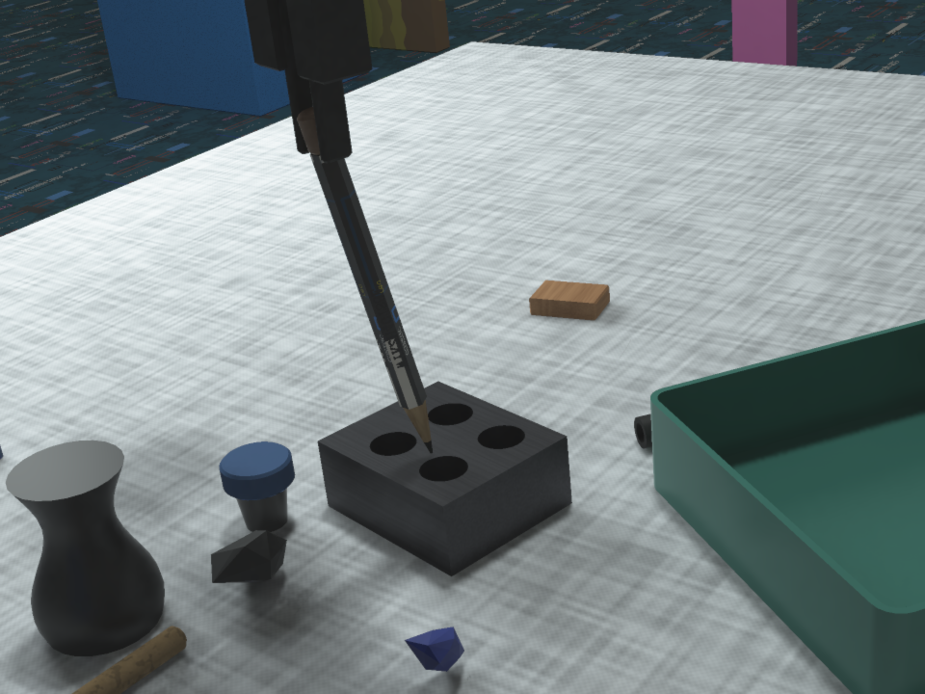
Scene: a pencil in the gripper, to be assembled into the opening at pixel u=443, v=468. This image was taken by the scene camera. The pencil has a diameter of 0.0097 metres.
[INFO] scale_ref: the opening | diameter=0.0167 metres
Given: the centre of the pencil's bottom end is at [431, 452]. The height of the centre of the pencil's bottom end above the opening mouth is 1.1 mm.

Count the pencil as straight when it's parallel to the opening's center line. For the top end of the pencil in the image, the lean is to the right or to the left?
left
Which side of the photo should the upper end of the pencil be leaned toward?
The right.
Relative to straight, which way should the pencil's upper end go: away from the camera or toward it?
Its upper end should go away from the camera.
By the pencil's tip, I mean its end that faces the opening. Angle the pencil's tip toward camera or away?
toward
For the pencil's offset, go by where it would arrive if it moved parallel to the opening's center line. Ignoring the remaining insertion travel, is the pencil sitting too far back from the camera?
Yes.
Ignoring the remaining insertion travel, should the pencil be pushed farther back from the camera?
No.
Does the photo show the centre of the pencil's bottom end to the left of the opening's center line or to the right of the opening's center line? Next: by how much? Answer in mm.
3.4 mm left
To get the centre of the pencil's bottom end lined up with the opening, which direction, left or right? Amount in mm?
3.4 mm right
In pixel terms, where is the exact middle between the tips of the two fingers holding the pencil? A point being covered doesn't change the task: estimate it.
[325, 154]
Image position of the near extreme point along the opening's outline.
[445, 481]
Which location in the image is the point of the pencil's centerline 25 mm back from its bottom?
[410, 392]
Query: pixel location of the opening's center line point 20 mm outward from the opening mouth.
[437, 416]
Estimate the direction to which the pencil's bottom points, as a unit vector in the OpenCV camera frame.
[0.27, 0.84, 0.46]
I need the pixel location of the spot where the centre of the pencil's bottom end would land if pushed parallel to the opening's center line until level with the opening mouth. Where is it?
[431, 455]
